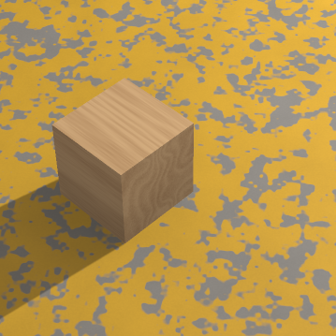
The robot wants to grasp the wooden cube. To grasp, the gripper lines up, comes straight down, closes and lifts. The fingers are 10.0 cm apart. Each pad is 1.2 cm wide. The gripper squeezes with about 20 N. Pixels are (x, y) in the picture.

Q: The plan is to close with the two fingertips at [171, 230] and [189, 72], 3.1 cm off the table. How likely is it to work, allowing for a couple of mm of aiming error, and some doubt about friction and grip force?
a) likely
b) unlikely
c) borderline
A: b
